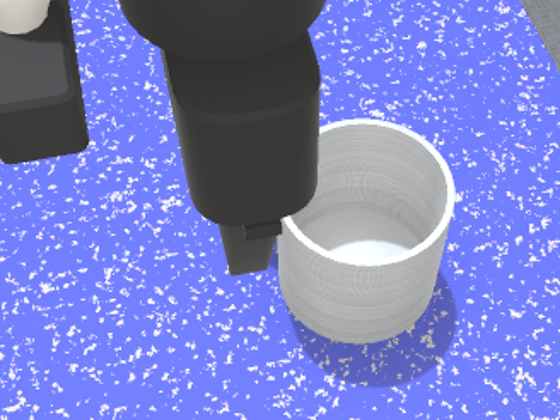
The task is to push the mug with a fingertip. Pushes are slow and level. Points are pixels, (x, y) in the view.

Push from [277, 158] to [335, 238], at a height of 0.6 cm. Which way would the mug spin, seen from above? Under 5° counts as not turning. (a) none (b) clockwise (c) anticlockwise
a
